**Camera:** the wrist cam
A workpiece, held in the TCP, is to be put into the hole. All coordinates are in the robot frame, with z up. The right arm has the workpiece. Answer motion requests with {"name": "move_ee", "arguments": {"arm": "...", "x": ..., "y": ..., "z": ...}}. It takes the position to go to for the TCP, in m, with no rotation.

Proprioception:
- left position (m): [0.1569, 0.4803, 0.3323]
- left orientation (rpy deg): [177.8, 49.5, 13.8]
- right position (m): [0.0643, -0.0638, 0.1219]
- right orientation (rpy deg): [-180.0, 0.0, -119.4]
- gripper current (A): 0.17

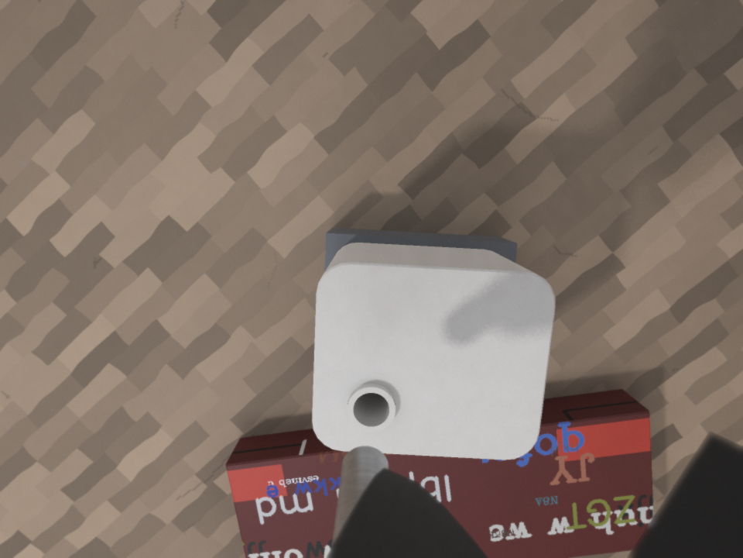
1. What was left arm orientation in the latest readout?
[177.8, 49.5, 13.8]

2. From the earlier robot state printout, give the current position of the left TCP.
[0.1569, 0.4803, 0.3323]

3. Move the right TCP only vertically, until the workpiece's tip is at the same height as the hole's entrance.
{"name": "move_ee", "arguments": {"arm": "right", "x": 0.0643, "y": -0.0638, "z": 0.0914}}

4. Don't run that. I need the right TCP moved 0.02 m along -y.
{"name": "move_ee", "arguments": {"arm": "right", "x": 0.0643, "y": -0.0838, "z": 0.1219}}
